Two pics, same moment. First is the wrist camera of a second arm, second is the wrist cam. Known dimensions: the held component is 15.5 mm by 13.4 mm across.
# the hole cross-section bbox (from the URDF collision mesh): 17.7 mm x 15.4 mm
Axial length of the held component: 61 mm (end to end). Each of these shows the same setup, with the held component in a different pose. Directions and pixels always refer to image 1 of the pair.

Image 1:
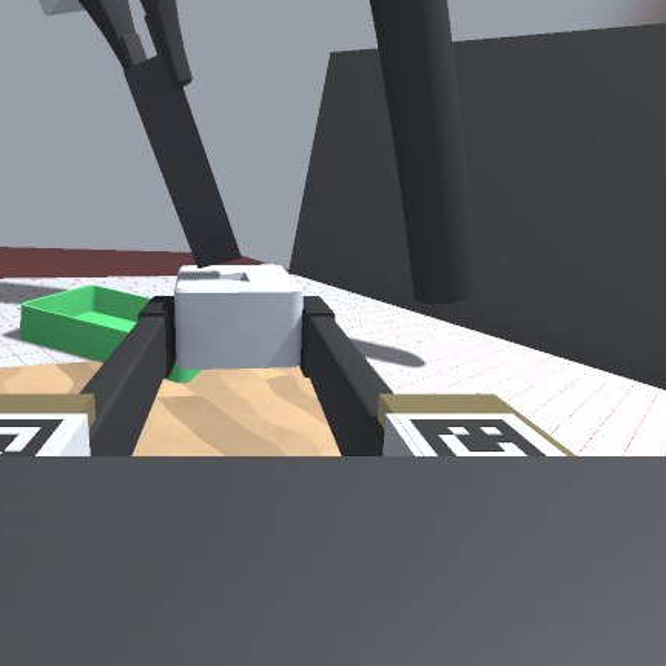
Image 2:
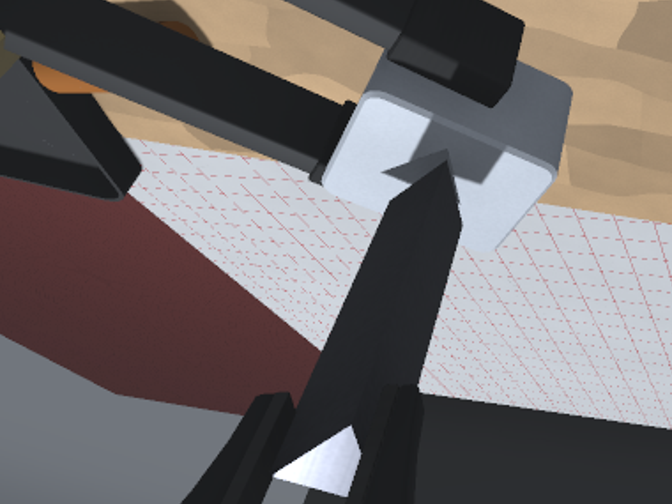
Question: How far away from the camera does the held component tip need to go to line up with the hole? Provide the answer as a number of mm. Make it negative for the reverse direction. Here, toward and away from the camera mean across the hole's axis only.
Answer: -1.5
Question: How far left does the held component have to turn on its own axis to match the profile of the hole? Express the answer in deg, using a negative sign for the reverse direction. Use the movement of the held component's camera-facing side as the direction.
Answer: 7.6
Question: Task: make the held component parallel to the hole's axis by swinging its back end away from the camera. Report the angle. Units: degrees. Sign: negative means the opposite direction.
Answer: 5.2

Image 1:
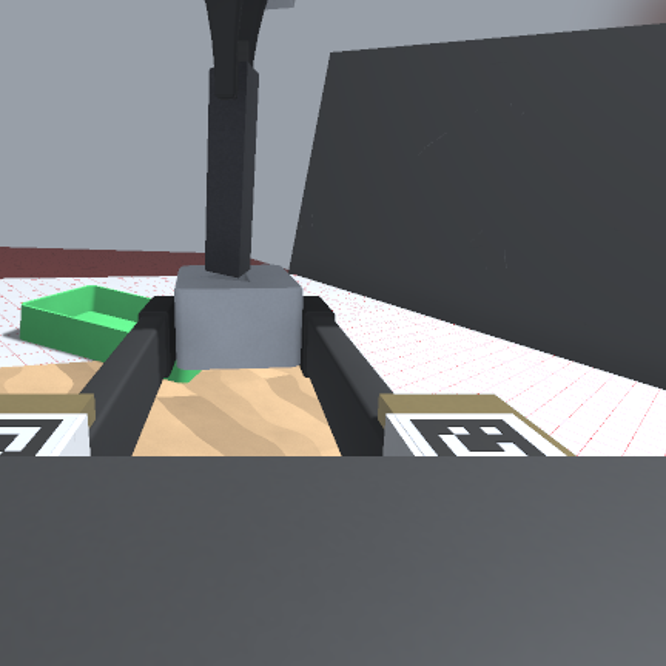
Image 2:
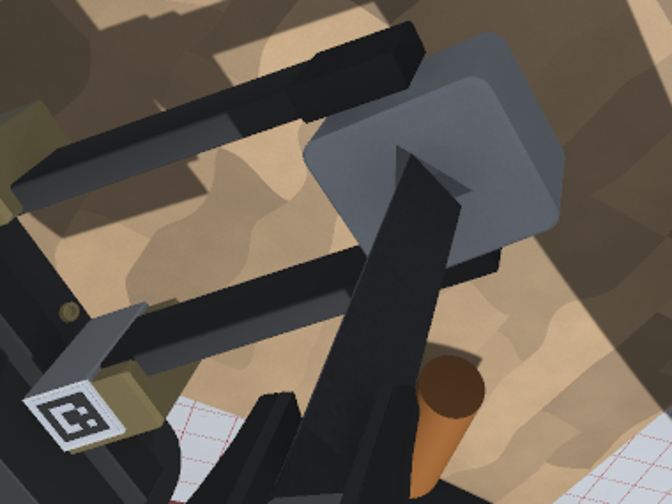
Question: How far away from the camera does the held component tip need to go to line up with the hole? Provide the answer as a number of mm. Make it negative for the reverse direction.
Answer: 0.0
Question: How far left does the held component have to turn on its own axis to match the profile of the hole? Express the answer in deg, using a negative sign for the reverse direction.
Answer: -18.8
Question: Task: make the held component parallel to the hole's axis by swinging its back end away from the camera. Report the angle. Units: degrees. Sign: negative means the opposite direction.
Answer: -0.2

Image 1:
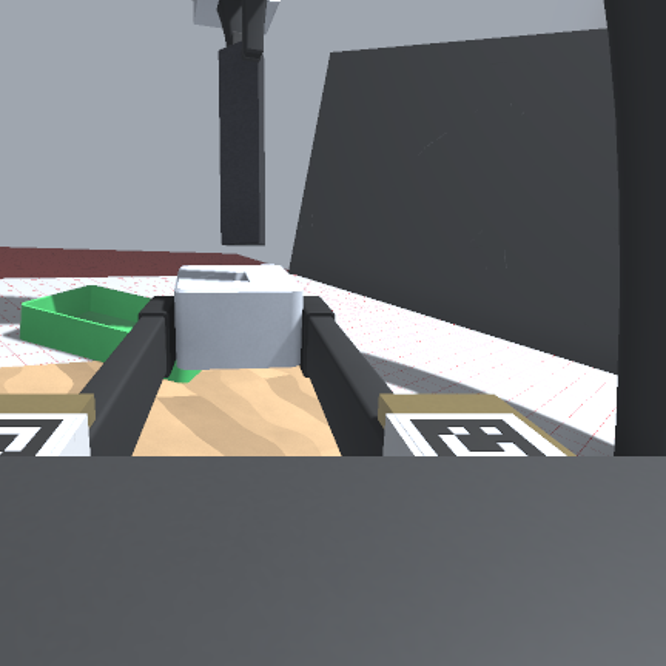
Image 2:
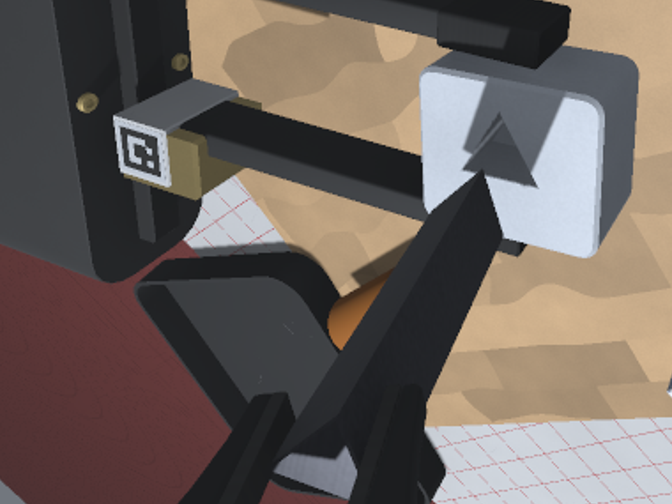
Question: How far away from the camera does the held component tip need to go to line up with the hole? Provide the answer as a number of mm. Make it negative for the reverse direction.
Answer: 0.1
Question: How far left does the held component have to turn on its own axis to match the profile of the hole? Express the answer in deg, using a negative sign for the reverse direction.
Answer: -14.0
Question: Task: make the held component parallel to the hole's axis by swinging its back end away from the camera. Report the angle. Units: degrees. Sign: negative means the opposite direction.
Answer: -10.9
